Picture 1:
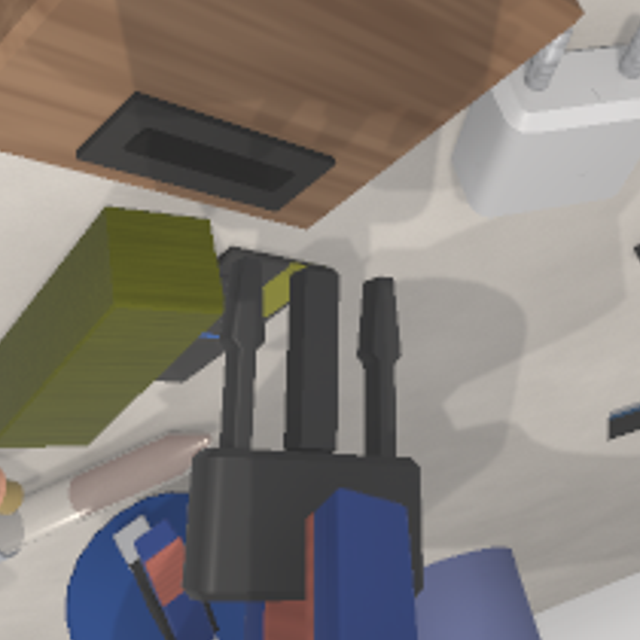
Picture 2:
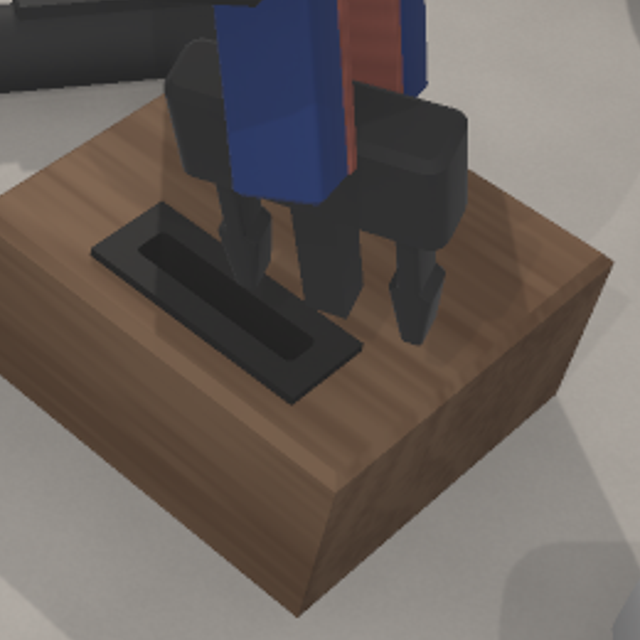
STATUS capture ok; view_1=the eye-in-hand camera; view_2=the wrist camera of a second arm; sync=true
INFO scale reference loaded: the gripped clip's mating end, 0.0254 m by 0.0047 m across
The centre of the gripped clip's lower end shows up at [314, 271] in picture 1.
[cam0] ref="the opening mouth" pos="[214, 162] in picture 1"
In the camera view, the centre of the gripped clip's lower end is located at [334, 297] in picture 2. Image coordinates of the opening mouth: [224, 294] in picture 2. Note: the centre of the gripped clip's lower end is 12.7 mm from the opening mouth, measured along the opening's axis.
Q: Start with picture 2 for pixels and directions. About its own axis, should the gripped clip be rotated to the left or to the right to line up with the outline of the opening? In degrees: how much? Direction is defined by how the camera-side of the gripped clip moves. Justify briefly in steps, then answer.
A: Across its leading end, its midline runs from [244, 267] to [429, 329]
Matched to the opening, that would run from [259, 246] to [413, 351]
So it's rolled about 16° to the right
Final answer: left, 16°

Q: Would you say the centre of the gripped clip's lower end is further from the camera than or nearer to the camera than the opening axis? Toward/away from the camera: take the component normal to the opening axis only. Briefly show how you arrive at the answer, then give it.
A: Picture 2: leading end at [334, 297], opening at [224, 294]
Picture 1: leading end at [314, 271], opening at [214, 162]
Let g be the gap along the axis, d the offset away from picture 2's camera, and s the offset to the right in picture 2
s ≈ 12.8 mm
In picture 2 it looks 1.8 mm out along the axis: 0.71 g + 0.71 d - 0.03 s = 1.8
In picture 1 it looks 17.2 mm out along the axis: 0.83 g - 0.54 d + 0.12 s = 17.2
Solving: g = 12.6 mm, d = -9.6 mm
Final answer: nearer

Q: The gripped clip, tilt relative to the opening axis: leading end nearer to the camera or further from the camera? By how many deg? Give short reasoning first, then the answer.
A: Leading end at [334, 297]
10 mm back along its center line: [329, 251]
If it were straight, that would be at [351, 234]
The difference has a component of 17.4 px nearer to the camera
At about 6.28 px/mm, that's 17.4 / 6.28 = 2.8 mm
Its rear end leans asin(2.8 / 10) = 16° that way, so its leading end points further from the camera
Final answer: further, 16°

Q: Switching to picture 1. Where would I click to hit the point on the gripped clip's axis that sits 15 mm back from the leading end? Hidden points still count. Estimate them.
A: [311, 389]

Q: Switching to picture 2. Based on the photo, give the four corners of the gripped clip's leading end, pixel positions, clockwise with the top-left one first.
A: [253, 251], [437, 312], [420, 347], [235, 283]

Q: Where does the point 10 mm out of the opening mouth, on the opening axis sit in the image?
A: [235, 236]

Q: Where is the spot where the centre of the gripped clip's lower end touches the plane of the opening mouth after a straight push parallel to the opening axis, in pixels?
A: [315, 371]

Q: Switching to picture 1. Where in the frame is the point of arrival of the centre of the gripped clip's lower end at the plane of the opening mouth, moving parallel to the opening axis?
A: [294, 192]

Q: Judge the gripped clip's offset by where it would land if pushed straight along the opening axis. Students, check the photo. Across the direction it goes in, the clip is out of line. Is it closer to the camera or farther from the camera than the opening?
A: Farther

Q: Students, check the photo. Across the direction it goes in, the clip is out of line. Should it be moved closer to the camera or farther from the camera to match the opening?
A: Closer
